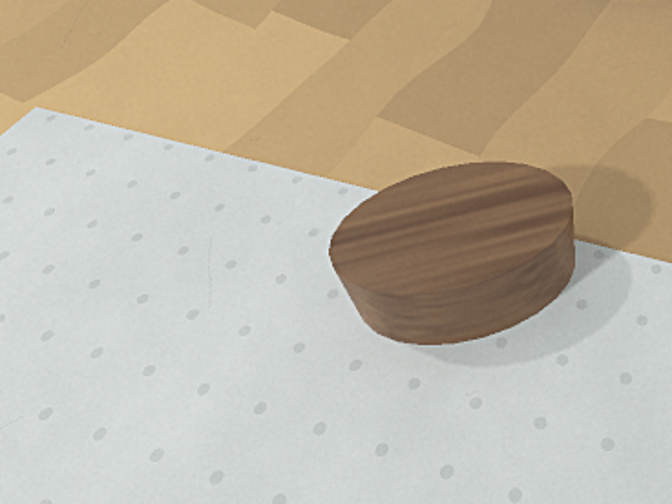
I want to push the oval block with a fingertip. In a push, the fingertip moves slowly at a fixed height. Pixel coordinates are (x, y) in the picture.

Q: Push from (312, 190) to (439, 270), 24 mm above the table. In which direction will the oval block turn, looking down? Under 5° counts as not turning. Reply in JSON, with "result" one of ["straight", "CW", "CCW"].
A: {"result": "CCW"}
